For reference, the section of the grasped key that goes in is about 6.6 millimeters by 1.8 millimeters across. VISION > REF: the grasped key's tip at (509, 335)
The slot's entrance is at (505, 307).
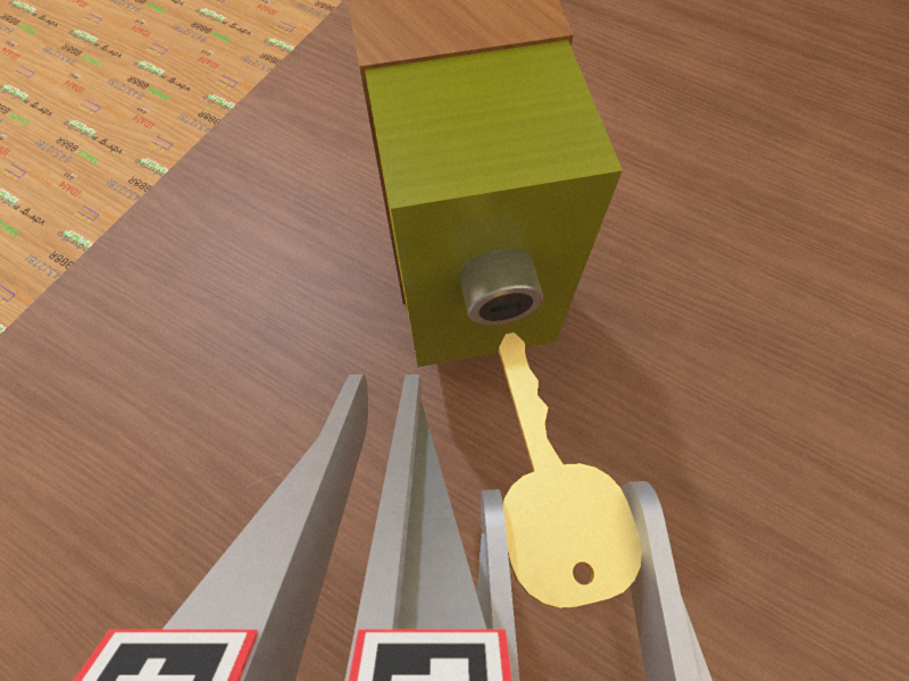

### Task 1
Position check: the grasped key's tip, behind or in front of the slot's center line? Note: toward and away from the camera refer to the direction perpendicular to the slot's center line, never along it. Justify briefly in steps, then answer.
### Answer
Tip at (509, 335), slot at (505, 307)
Gap along the axis ≈ 5.1 mm
Pushed straight in, it lands at (504, 315)
Its miss has a component of 7.7 px away from the viewer
Scale that way ≈ 1.89 px/mm
Offset = 7.7 / 1.89 = 4.1 mm
=> Behind

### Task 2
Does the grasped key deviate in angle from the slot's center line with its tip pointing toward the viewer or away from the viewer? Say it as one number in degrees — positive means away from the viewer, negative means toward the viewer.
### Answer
3

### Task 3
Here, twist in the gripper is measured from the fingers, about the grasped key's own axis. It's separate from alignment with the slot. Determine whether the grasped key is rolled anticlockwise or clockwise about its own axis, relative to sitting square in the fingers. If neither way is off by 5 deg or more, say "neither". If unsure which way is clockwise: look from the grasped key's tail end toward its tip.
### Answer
neither

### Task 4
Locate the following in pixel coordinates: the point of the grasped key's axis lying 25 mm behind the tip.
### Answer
(540, 438)

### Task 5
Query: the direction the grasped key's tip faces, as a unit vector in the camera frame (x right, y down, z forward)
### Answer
[-0.21, -0.86, 0.46]

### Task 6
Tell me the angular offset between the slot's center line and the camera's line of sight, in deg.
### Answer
64

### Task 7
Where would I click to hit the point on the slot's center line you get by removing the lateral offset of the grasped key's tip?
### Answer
(511, 327)

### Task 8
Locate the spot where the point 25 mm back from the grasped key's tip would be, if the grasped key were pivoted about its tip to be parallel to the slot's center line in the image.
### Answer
(537, 440)
